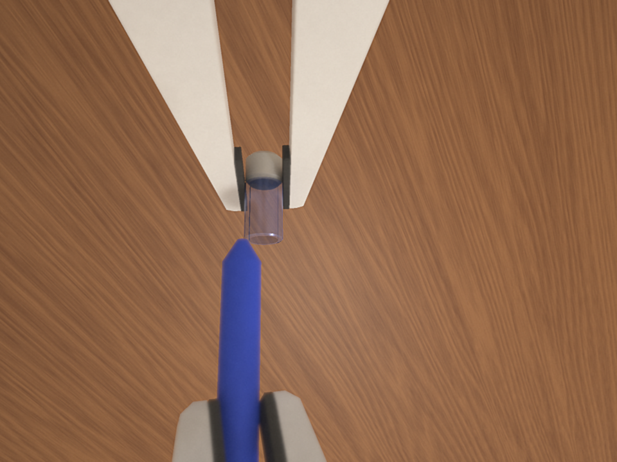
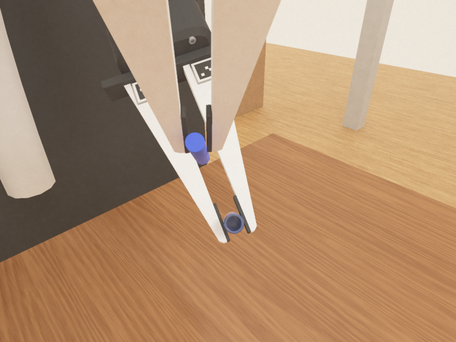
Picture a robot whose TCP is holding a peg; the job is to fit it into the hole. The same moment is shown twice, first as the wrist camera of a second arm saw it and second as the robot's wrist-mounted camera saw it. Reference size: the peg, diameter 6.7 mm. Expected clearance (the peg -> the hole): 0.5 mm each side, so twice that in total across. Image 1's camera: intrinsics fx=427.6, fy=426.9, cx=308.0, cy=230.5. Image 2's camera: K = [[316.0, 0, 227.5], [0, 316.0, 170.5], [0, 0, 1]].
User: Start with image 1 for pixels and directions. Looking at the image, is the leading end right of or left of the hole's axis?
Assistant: Left
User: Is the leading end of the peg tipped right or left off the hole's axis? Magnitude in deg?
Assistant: 0°
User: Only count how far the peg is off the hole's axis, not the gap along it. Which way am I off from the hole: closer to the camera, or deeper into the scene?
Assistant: Closer to the camera.
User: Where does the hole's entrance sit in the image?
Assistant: (263, 240)
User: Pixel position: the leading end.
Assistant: (242, 240)
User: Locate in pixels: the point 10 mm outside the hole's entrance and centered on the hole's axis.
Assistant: (263, 277)
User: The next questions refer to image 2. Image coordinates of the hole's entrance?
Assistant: (233, 223)
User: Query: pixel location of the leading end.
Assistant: (203, 158)
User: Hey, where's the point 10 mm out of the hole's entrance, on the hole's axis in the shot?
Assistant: (234, 224)
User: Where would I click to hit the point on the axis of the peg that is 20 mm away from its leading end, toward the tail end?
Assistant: (200, 152)
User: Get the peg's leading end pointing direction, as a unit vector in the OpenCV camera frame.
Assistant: [-0.02, 0.09, 1.00]
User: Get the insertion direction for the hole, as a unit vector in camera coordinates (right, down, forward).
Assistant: [-0.01, 0.10, 0.99]
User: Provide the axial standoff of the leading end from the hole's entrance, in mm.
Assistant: 10.0
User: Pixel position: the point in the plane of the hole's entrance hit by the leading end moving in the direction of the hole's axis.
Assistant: (204, 161)
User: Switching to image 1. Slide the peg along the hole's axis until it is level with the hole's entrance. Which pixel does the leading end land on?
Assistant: (243, 188)
